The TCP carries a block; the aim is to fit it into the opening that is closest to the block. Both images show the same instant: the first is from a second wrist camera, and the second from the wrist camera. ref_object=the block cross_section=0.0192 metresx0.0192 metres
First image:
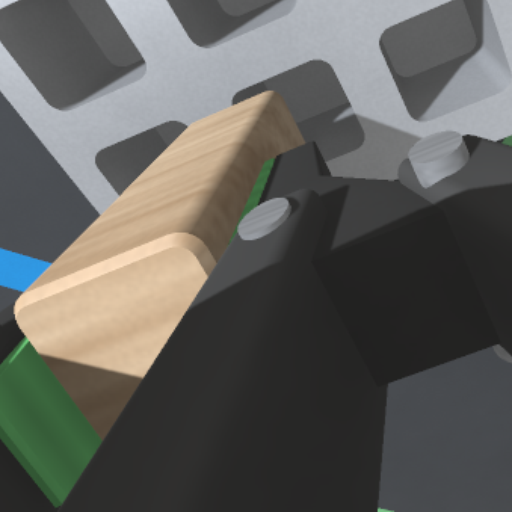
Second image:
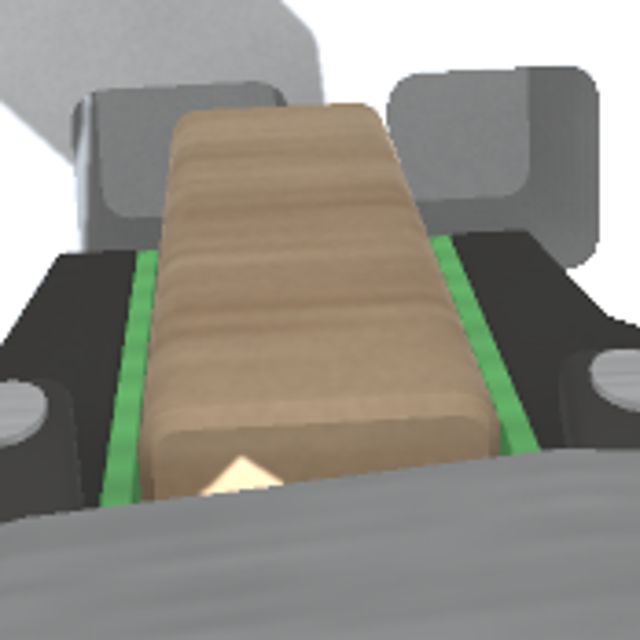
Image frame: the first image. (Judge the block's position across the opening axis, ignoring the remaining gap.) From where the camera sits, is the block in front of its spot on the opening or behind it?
behind
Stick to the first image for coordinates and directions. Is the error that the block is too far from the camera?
Yes
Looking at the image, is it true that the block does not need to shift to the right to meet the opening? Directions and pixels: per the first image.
No
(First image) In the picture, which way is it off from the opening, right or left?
left
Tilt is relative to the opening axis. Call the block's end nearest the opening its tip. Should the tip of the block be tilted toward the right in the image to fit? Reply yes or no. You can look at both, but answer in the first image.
no
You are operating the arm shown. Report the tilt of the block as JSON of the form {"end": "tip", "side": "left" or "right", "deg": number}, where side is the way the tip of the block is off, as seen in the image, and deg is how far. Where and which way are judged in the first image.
{"end": "tip", "side": "right", "deg": 4}
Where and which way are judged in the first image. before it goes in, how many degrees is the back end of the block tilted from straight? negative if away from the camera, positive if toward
+7°
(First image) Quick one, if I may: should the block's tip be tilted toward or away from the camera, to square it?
Toward
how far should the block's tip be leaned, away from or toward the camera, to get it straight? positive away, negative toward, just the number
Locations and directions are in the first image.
-7°
